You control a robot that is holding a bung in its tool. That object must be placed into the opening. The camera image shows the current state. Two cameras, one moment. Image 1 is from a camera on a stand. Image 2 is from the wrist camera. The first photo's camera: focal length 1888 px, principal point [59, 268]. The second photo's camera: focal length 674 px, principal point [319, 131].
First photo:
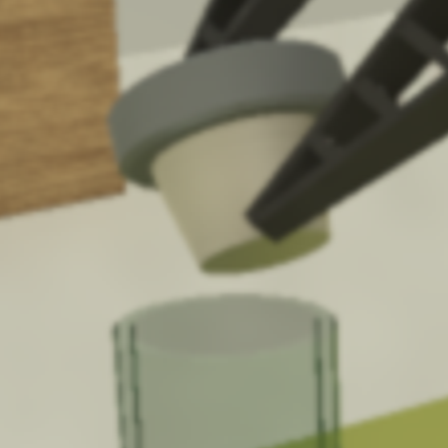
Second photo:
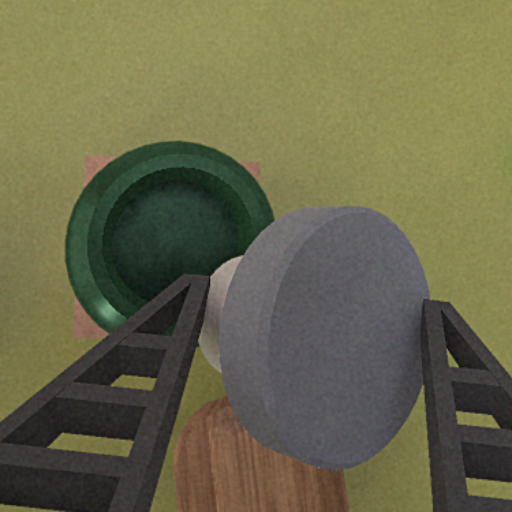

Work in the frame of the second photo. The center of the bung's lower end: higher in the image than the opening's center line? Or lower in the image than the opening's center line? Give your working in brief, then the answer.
Leading end at [244, 314], opening at [179, 240]
Gap along the axis ≈ 6.0 mm
Pushed straight in, it lands at [240, 311]
Its miss has a component of 71.8 px down in the image
Scale that way ≈ 5.72 px/mm
Offset = 71.8 / 5.72 = 12.6 mm
=> lower
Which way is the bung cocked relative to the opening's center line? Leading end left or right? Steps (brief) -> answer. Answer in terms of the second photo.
Leading end at [244, 314]
20 mm back along its center line: [328, 328]
If it were straight, that would be at [262, 327]
The difference has a component of 69.7 px right
At about 6.73 px/mm, that's 69.7 / 6.73 = 10.4 mm
Its back end leans asin(10.4 / 20) = 31° that way, so its leading end points left
=> left
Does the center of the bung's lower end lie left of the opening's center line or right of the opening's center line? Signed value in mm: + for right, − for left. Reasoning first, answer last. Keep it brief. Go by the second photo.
Leading end at [244, 314], opening at [179, 240]
Gap along the axis ≈ 6.0 mm
Pushed straight in, it lands at [240, 311]
Its miss has a component of 63.0 px right
Scale that way ≈ 5.65 px/mm
Offset = 63.0 / 5.65 = 11.2 mm
=> +11.2
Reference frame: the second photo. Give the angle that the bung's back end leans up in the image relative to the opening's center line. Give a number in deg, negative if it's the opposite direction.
-2
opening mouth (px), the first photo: [224, 324]
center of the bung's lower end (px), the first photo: [265, 253]
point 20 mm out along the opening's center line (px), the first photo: [217, 186]
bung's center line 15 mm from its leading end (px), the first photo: [240, 158]
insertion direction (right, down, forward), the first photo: [0.07, 0.96, 0.26]
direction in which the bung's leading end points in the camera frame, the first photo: [0.21, 0.94, -0.26]
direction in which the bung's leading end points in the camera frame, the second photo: [-0.70, 0.09, 0.71]
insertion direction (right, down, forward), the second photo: [-0.23, 0.17, 0.96]
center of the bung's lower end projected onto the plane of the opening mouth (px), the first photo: [266, 292]
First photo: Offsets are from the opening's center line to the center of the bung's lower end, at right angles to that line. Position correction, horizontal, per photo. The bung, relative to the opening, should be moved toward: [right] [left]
Left
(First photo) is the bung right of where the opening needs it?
yes
